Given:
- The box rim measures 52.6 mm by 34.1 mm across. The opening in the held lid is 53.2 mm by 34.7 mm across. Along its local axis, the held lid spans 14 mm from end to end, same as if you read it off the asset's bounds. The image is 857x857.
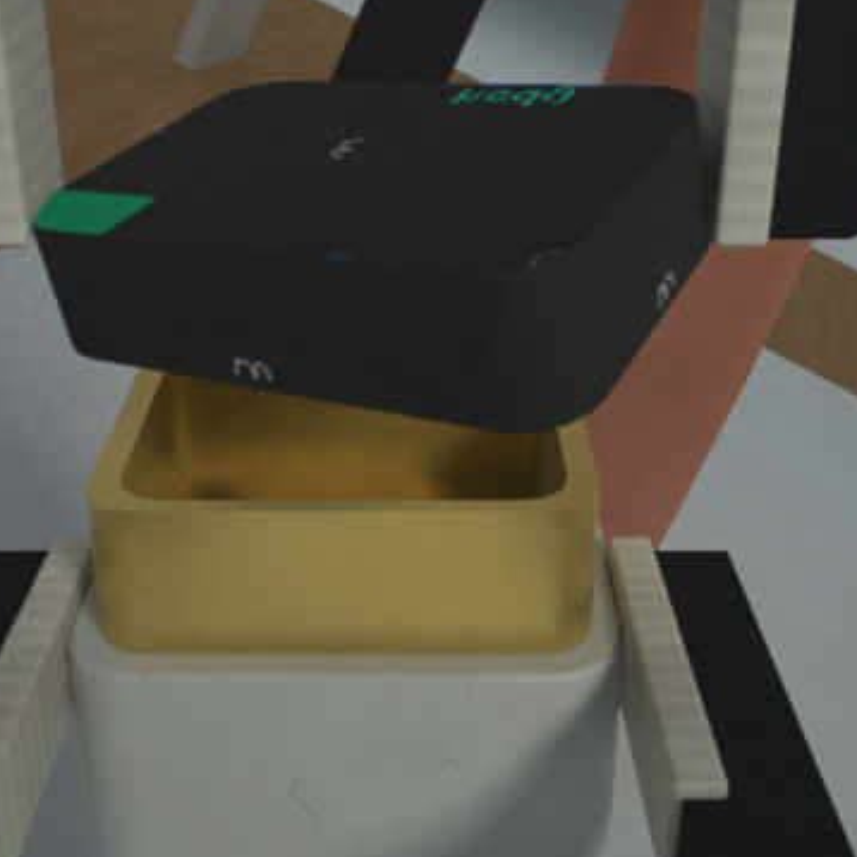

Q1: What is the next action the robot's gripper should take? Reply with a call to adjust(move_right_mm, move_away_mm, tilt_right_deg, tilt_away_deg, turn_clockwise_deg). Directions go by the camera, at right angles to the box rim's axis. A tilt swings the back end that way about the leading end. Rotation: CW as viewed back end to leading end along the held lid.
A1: adjust(-3.9, 13.5, 11, 3, -31)
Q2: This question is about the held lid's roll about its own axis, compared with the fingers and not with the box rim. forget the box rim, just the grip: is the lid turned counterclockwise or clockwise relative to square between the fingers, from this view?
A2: clockwise
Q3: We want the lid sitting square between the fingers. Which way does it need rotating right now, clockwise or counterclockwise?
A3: It needs rotating counterclockwise, by 30°.
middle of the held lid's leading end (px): [385, 288]
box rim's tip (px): [349, 423]
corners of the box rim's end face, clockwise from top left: [146, 353], [567, 353], [607, 511], [74, 511]
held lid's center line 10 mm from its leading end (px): [364, 193]
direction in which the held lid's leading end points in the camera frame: [0.18, 0.90, 0.40]
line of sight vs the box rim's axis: 60 deg
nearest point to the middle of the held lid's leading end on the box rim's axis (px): [345, 236]
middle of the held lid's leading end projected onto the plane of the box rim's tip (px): [386, 490]
